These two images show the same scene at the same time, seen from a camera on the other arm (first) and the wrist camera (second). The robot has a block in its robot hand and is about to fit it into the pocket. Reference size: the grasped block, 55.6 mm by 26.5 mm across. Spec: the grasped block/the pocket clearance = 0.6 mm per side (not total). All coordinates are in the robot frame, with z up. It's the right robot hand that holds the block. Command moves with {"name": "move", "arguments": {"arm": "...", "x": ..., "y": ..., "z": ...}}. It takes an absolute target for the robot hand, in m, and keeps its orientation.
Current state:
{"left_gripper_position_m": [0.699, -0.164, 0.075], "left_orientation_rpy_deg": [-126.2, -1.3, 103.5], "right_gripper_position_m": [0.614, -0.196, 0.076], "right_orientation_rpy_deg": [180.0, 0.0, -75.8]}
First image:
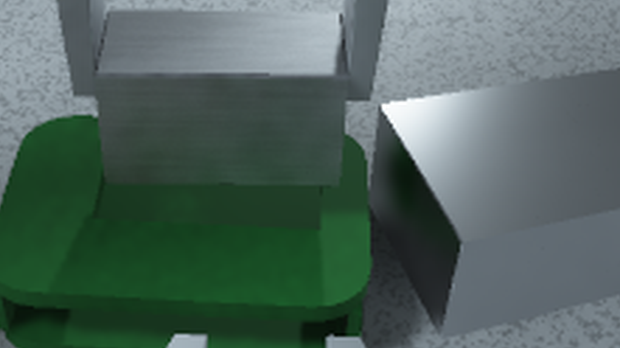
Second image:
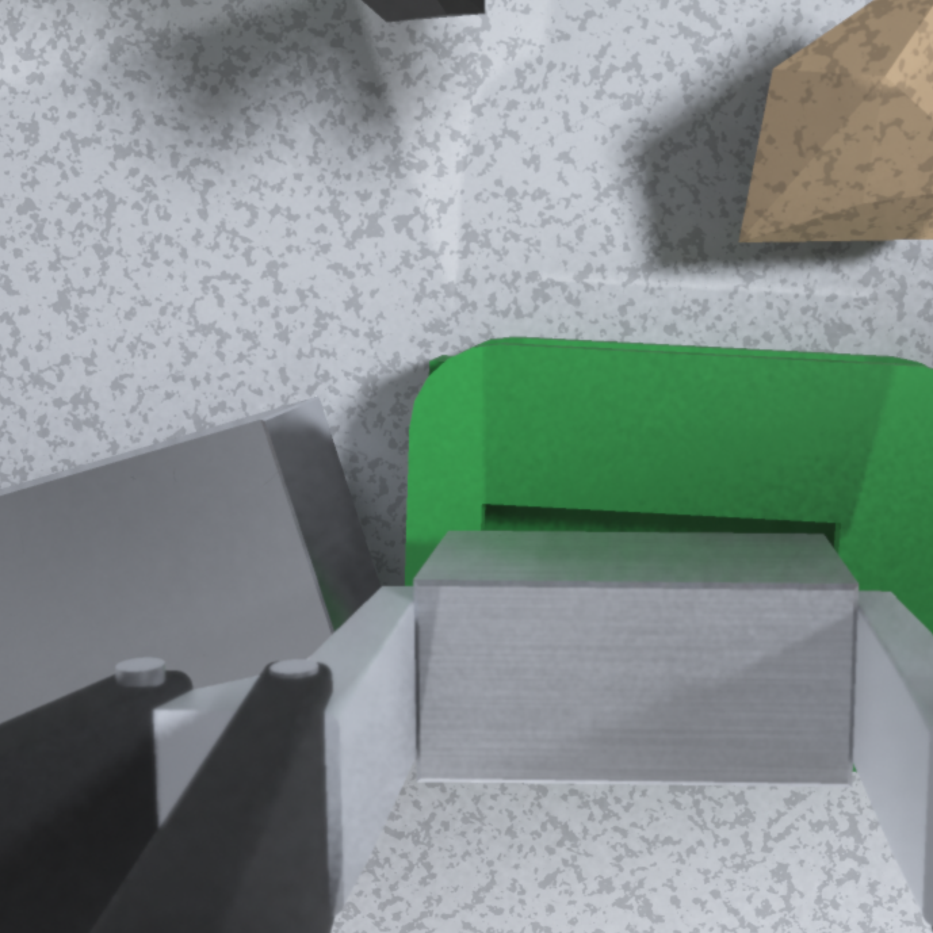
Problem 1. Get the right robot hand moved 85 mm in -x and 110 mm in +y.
{"name": "move", "arguments": {"arm": "right", "x": 0.529, "y": -0.086, "z": 0.076}}
